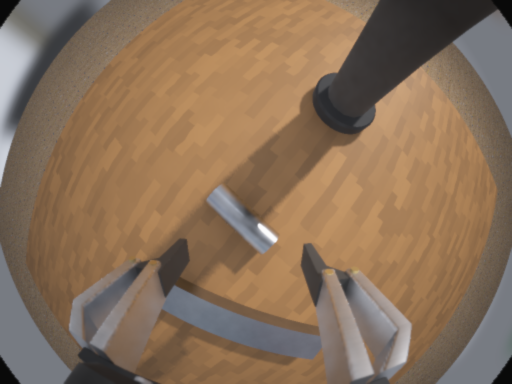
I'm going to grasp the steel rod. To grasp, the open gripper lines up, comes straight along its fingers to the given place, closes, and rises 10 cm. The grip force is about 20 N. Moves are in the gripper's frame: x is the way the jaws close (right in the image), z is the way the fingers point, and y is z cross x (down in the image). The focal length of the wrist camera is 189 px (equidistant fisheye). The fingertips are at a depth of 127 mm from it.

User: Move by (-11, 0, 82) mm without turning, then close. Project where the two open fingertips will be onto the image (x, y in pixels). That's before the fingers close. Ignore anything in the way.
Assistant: (204, 215) and (277, 218)

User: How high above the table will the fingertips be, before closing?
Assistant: 9 mm

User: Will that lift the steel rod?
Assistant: Yes.
